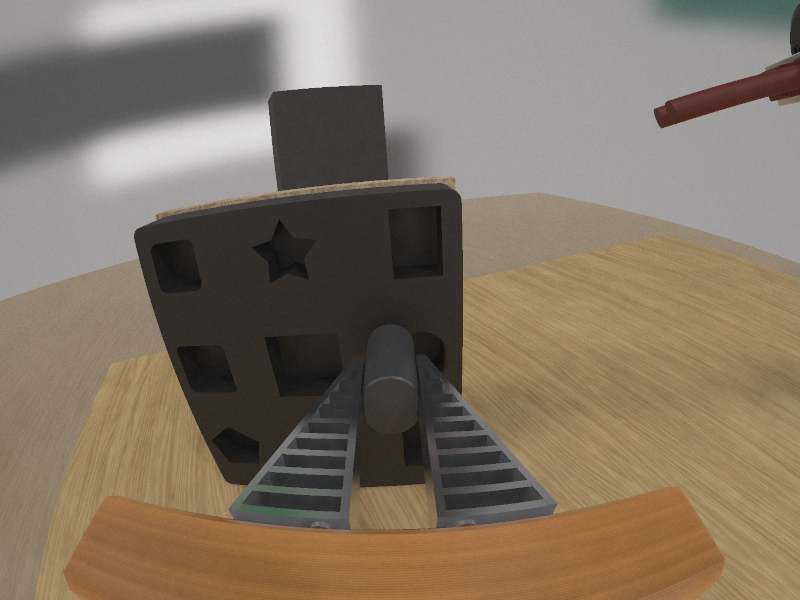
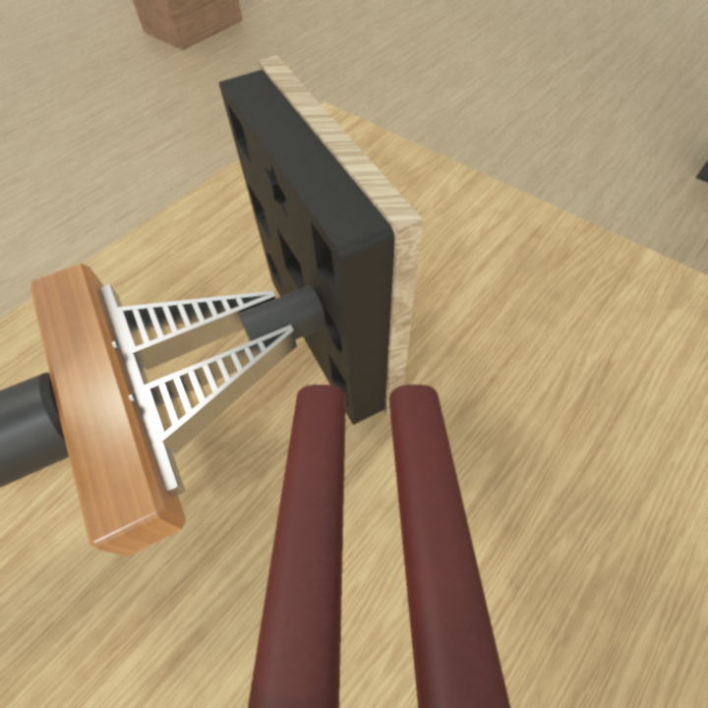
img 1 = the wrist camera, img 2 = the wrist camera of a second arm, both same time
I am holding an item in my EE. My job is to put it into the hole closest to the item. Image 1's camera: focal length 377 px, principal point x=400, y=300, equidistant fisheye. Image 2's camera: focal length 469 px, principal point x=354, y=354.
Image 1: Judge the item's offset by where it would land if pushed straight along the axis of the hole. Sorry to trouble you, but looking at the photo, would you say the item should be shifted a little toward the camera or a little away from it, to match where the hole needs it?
away
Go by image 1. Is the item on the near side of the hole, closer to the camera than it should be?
Yes
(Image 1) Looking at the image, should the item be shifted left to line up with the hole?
No
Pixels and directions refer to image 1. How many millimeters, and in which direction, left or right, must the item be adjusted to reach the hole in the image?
15.2 mm, right
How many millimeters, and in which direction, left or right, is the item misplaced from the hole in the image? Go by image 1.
15.2 mm, left
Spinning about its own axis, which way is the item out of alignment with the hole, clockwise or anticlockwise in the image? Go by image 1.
It's out clockwise.
